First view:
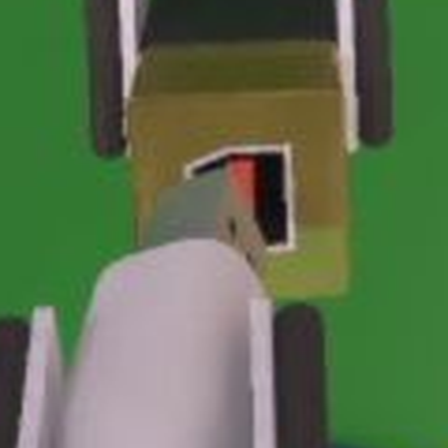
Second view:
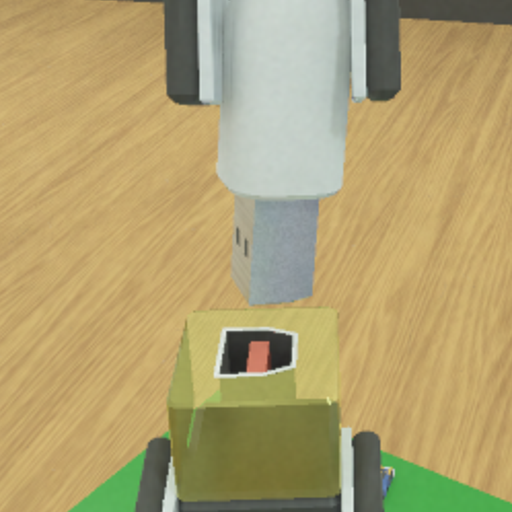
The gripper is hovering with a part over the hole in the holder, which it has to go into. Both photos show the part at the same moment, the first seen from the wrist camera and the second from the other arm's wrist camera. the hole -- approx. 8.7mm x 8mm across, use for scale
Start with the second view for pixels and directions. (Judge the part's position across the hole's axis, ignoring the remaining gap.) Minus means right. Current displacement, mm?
-2.0 mm

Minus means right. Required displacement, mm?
2.0 mm

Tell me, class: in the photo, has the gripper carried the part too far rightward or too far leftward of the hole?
It has carried it too far rightward.

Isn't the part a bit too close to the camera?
Yes

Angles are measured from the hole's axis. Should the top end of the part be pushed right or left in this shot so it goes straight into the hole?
Left.

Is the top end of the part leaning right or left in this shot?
Right.

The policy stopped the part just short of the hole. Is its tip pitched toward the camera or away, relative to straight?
Its tip is pitched toward the camera.

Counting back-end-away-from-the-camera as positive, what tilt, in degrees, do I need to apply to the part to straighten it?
-8 degrees

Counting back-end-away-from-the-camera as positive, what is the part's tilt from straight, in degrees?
8 degrees

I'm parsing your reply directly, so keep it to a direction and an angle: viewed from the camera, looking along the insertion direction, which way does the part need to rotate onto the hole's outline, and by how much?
clockwise 19°

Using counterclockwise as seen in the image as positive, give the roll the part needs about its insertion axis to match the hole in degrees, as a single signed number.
-19
